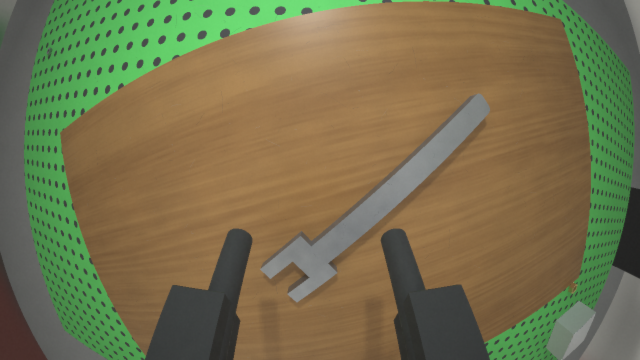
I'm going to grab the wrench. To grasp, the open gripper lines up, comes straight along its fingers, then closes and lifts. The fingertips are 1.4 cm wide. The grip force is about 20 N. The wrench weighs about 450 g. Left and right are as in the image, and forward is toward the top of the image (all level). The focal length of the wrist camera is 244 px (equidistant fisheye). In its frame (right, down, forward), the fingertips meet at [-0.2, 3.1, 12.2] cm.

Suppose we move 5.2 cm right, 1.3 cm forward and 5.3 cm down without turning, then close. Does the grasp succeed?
No
